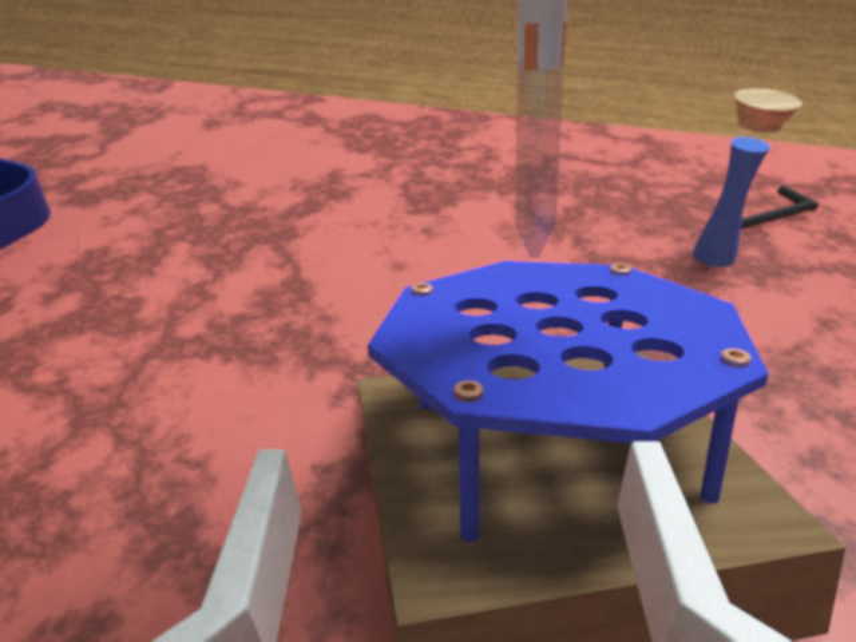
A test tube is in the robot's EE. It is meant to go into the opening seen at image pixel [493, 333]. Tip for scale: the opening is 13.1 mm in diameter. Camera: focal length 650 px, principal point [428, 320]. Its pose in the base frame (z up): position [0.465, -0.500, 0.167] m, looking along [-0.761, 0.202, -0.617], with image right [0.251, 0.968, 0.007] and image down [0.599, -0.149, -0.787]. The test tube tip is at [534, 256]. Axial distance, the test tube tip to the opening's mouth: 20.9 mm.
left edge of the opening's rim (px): [469, 332]
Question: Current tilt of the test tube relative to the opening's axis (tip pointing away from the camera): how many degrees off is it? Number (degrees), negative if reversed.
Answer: +2
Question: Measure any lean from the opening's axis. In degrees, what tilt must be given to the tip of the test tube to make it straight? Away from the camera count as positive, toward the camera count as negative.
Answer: -2°
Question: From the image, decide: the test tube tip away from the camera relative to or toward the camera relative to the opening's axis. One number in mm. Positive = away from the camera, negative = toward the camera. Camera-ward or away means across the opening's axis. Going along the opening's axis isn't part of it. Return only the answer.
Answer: +4
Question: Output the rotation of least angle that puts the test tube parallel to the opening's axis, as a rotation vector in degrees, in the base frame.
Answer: [-1, -2, 0]
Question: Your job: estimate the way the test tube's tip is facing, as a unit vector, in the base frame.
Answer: [0.20, 0.00, -0.98]
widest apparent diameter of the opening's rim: 48 px
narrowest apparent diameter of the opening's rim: 21 px
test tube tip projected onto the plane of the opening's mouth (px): [531, 327]
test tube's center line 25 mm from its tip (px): [537, 161]
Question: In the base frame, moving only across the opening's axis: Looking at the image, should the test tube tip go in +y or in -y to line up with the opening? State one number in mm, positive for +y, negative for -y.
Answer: -11
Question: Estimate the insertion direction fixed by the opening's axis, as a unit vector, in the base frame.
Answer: [0.23, -0.02, -0.97]
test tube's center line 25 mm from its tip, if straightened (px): [537, 160]
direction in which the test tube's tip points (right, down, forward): [0.04, 0.89, 0.45]
